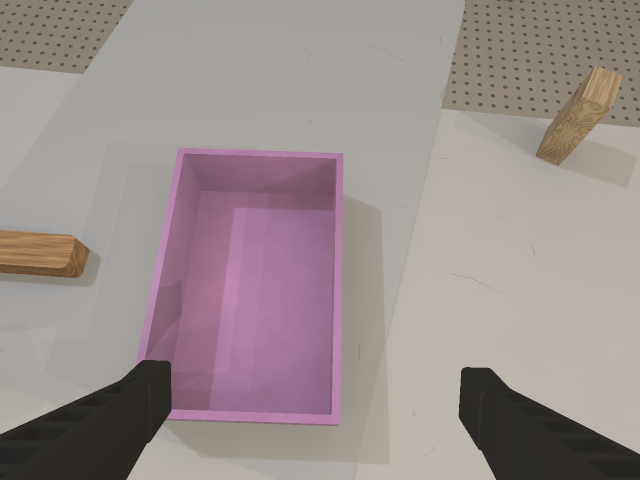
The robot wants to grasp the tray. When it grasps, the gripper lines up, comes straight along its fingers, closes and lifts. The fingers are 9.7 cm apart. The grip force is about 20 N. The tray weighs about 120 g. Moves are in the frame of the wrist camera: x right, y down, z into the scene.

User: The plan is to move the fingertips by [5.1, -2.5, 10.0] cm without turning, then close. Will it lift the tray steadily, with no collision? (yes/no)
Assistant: yes

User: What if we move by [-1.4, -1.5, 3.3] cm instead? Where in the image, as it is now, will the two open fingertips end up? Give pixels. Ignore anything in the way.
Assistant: [165, 322] and [400, 328]

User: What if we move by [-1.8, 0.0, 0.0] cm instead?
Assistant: [118, 386] and [406, 393]
